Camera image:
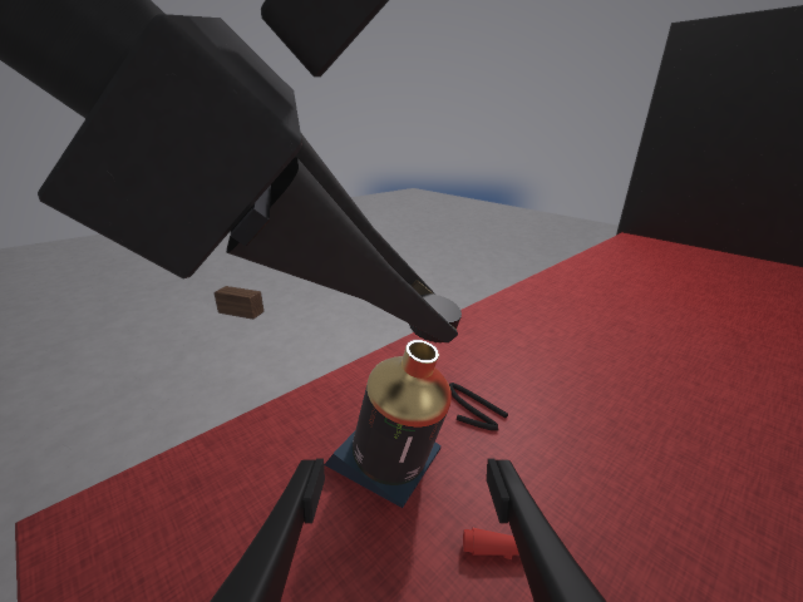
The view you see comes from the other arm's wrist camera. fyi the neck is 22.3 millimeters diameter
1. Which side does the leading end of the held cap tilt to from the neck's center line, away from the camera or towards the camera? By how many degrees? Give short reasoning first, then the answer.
If it were straight, the held cap would be seen about 56° from end-on
It's seen about 55° from end-on
Its rear end leans 56 - 55 = 1° towards the camera, so its leading end points away from the camera
Answer: 1 degree away
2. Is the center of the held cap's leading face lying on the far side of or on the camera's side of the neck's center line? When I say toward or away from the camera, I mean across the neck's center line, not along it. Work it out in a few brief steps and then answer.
Leading end at [431, 327], neck at [422, 351]
Gap along the axis ≈ 25.2 mm
Pushed straight on, it lands at [421, 358]
Its miss has a component of 7.4 px towards the camera
Scale that way ≈ 0.97 px/mm
Offset = 7.4 / 0.97 = 7.6 mm
Answer: camera's side
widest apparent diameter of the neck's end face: 33 px
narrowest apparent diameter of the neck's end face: 20 px
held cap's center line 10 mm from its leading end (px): [436, 314]
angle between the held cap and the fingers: 56 degrees
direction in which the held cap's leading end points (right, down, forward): [-0.23, 0.82, 0.53]
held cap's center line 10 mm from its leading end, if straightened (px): [436, 314]
